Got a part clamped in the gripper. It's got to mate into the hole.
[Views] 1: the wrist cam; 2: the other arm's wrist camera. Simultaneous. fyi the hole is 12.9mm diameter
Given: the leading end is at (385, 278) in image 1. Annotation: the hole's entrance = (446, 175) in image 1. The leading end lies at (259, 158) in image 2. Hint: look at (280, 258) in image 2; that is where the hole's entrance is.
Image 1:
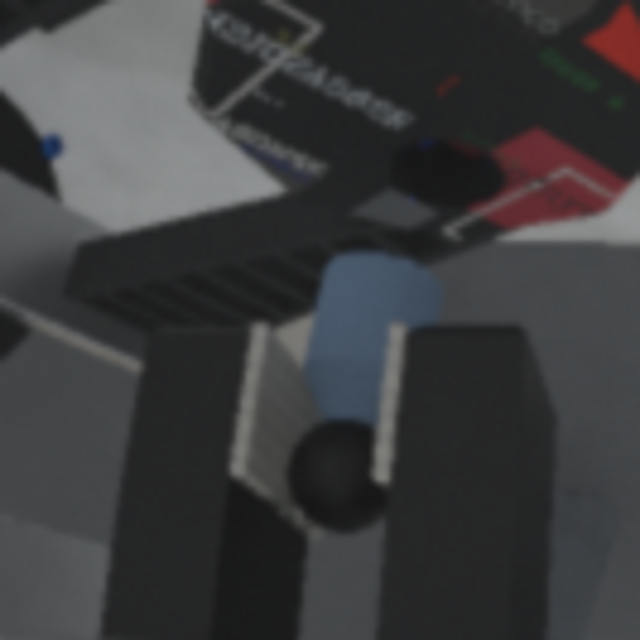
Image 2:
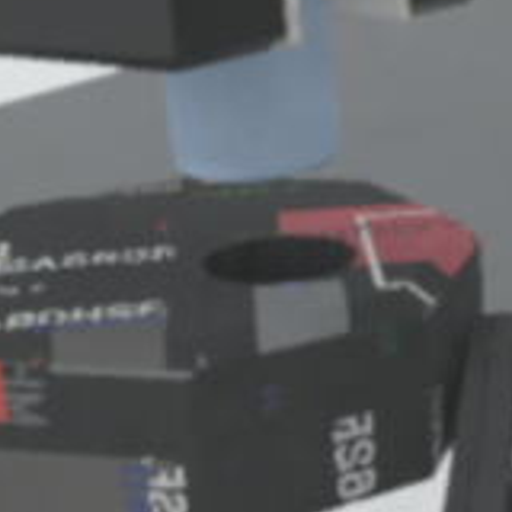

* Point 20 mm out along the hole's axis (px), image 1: (420, 353)
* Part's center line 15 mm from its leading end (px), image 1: (356, 415)
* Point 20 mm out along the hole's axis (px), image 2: (260, 16)
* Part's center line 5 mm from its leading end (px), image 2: (251, 95)
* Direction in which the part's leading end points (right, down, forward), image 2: [0.05, 0.93, 0.36]
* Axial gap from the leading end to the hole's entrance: 10 mm
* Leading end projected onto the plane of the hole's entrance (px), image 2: (270, 285)
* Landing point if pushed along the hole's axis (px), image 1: (399, 193)

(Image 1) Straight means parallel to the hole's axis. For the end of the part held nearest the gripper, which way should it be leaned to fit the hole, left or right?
right

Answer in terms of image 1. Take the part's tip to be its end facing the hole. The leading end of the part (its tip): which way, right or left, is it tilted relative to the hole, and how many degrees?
Right, 3°

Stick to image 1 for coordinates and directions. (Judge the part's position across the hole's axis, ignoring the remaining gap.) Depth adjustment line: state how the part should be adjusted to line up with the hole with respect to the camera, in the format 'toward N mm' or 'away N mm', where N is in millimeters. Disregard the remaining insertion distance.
toward 5 mm

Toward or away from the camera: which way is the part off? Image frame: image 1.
Away from the camera

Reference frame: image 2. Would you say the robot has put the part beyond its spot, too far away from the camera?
No

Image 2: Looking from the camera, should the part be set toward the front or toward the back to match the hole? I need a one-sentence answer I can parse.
It should be set toward the back.
